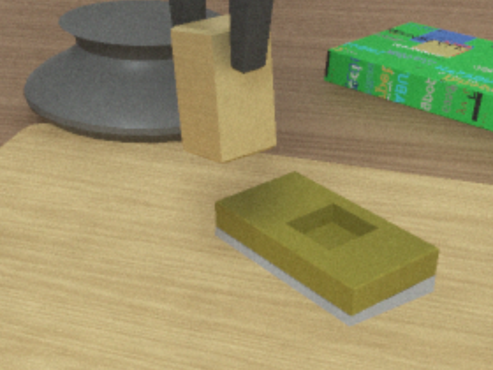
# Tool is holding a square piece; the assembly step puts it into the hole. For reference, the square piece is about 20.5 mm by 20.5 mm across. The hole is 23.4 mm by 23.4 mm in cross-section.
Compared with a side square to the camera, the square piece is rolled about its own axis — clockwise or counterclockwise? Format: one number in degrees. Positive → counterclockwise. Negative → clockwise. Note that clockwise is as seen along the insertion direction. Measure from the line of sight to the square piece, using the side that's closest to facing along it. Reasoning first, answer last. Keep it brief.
Across its tip, its midline runs from (205, 158) to (253, 143)
Square to the camera, that would run from (199, 153) to (259, 147)
So it's rolled about 36° counterclockwise
Answer: 36
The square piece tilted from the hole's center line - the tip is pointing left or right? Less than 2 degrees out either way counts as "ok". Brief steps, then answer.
Tip at (229, 150)
30 mm back along its center line: (221, 50)
If it were straight, that would be at (228, 54)
The difference has a component of 8.1 px left
At about 3.45 px/mm, that's 8.1 / 3.45 = 2.3 mm
Its back end leans asin(2.3 / 30) = 4° that way, so its tip points right
Answer: Right
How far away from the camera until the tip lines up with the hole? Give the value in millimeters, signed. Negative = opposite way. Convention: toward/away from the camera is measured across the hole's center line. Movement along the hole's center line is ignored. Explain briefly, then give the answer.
Tip at (229, 150), hole at (331, 225)
Gap along the axis ≈ 42.5 mm
Pushed straight in, it lands at (230, 266)
Its miss has a component of 42.4 px towards the camera
Scale that way ≈ 1.53 px/mm
Offset = 42.4 / 1.53 = 27.7 mm
Answer: 27.7
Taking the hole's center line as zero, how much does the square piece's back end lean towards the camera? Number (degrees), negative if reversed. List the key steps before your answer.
Tip at (229, 150)
30 mm back along its center line: (221, 50)
If it were straight, that would be at (228, 54)
The difference has a component of 5.5 px away from the camera
At about 1.24 px/mm, that's 5.5 / 1.24 = 4.4 mm
Its back end leans asin(4.4 / 30) = 8° that way, so its tip points towards the camera
Answer: -8
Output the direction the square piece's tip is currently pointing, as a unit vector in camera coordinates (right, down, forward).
[0.11, 0.89, 0.45]
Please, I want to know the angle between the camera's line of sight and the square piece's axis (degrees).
73 degrees
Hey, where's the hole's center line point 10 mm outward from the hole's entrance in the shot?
(333, 201)
